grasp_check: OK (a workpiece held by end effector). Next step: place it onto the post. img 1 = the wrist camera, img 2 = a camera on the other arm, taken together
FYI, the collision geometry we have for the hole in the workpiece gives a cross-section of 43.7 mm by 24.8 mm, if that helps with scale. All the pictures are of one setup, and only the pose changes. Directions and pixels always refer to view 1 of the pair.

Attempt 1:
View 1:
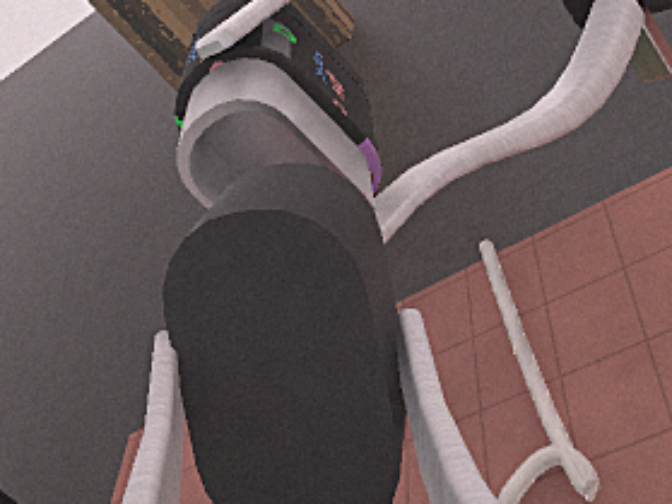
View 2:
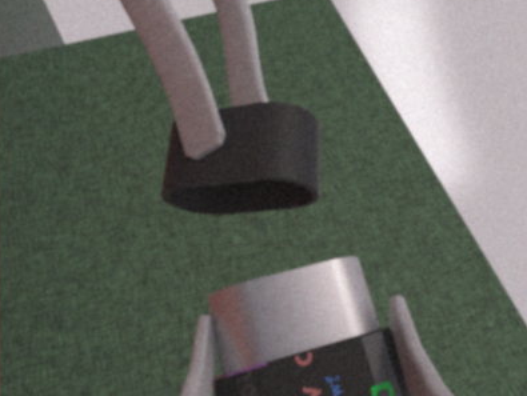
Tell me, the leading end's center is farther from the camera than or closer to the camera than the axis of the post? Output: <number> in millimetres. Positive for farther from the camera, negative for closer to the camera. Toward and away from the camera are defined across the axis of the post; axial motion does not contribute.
5.4
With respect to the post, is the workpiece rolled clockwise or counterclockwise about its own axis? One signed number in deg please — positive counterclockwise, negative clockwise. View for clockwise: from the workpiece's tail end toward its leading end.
-29.2
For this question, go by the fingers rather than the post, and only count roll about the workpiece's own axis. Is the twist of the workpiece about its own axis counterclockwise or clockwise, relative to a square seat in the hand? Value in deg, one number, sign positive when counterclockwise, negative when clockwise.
7.3
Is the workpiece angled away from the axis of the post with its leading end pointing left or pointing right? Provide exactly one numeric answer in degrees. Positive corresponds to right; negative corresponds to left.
10.6
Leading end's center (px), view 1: (306, 308)
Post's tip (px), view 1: (278, 194)
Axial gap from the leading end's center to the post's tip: 25.2 mm

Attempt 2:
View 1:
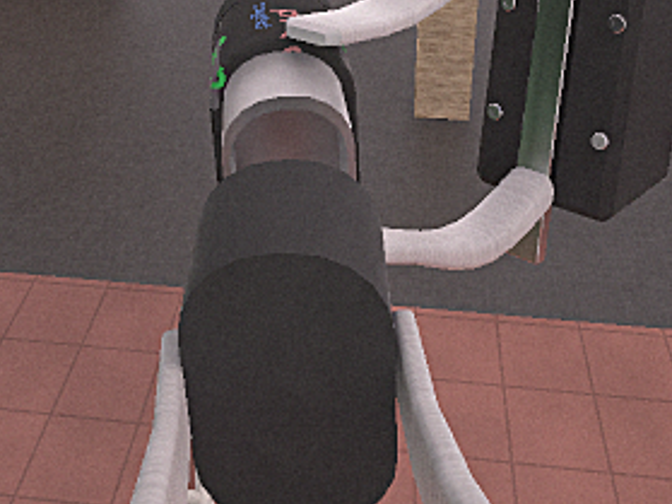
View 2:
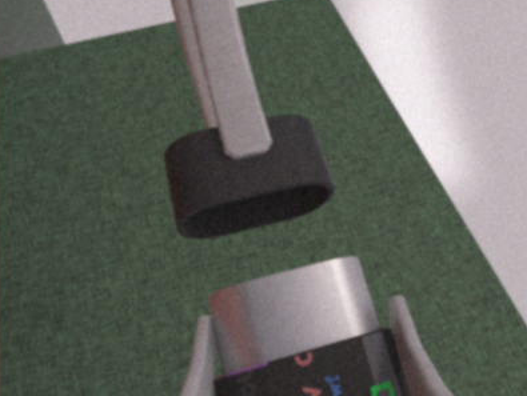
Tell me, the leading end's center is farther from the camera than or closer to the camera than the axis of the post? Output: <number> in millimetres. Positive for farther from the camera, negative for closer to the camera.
2.4
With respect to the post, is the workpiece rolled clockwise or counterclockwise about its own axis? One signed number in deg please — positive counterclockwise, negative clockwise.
0.0
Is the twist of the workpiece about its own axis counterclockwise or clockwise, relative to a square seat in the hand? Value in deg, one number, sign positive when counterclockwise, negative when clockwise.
0.0
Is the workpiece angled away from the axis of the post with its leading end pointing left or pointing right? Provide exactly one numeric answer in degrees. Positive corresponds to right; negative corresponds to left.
4.7
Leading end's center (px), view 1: (294, 288)
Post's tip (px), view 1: (292, 203)
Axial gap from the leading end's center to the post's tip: 20.3 mm

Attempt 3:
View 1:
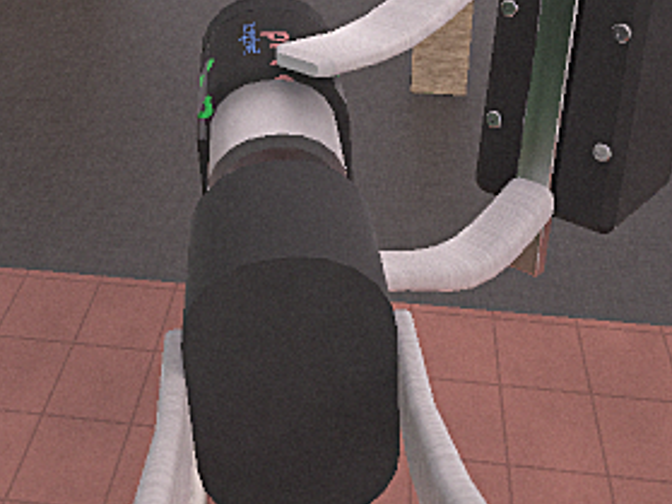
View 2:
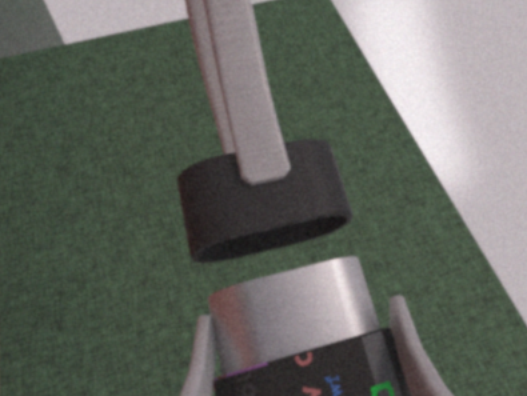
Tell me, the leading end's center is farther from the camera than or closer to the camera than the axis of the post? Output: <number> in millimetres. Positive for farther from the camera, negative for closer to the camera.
0.0
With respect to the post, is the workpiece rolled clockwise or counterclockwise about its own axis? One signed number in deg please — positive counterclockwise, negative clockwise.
0.0
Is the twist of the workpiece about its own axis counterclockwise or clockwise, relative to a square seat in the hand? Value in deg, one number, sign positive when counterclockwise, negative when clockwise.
0.0
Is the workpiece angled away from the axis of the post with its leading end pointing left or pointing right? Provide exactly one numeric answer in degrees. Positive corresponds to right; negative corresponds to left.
0.0
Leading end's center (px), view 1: (285, 288)
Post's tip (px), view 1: (282, 243)
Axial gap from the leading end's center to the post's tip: 11.3 mm

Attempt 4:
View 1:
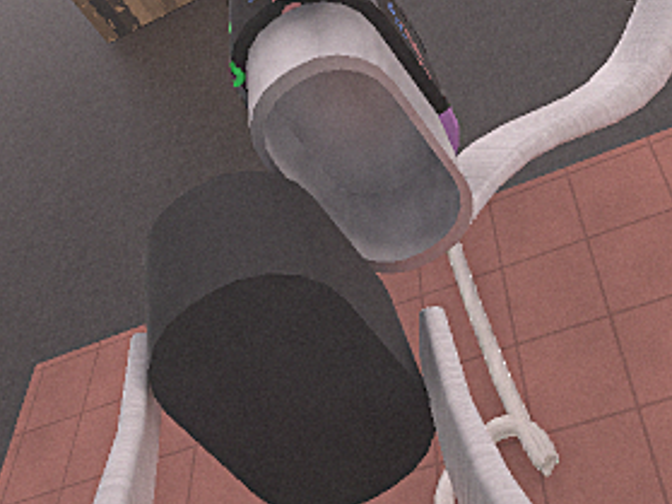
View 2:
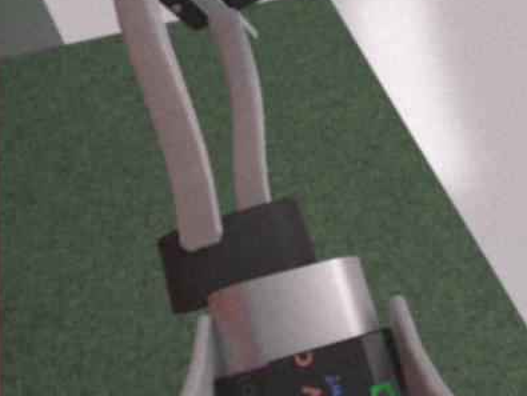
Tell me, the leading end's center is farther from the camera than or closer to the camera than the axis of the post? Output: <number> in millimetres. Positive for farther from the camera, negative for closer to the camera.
17.3
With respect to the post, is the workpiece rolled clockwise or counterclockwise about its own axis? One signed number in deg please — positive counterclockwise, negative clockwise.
-1.3
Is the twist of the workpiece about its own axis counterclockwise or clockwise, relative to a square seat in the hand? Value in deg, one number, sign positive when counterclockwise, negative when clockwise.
29.4
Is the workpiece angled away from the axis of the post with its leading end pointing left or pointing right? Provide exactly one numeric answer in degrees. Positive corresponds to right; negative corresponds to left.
-5.6
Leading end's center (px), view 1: (273, 286)
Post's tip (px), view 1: (365, 170)
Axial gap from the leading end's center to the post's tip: 2.2 mm

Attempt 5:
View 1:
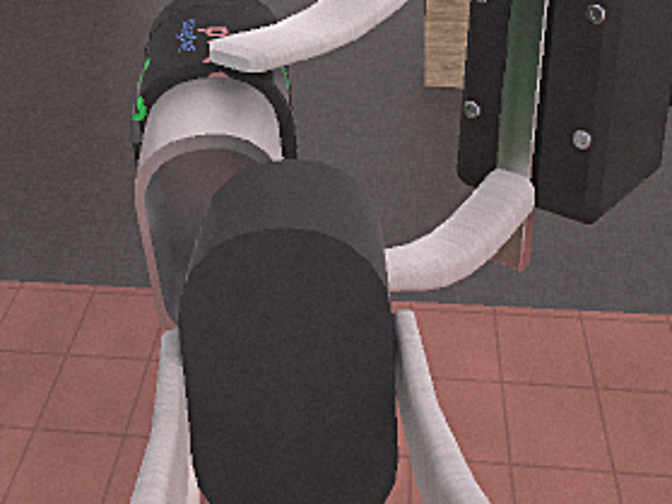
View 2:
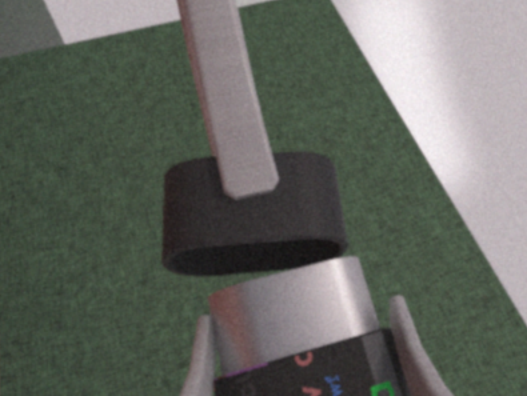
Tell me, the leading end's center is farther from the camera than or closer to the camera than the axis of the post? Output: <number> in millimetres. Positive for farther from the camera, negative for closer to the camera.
6.3
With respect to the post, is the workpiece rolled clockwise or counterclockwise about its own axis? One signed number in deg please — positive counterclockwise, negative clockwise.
-2.7
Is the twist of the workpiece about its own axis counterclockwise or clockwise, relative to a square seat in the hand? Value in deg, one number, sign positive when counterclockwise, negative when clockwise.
-0.4
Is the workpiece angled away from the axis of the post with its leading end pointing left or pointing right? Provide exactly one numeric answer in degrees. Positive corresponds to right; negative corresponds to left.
5.5
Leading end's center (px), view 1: (295, 298)
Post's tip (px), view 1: (218, 249)
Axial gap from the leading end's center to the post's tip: 5.0 mm

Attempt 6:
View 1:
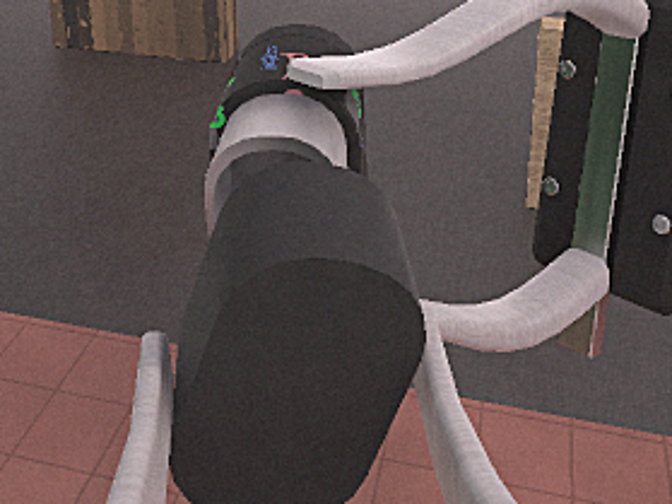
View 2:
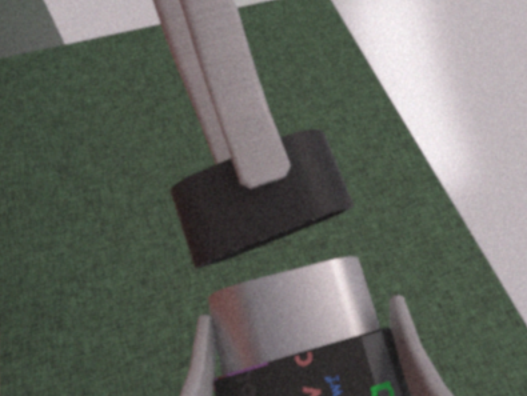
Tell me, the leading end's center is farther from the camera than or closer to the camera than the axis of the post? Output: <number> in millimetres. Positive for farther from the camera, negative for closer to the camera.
-0.6
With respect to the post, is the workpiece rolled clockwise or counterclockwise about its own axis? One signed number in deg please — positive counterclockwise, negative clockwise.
-21.6
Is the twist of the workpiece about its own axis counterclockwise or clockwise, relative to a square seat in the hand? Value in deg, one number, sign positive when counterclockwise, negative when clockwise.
-21.6
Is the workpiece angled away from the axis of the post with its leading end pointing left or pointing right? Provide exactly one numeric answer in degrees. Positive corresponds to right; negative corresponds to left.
-9.2
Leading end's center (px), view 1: (285, 287)
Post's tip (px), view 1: (277, 251)
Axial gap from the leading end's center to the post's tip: 11.0 mm
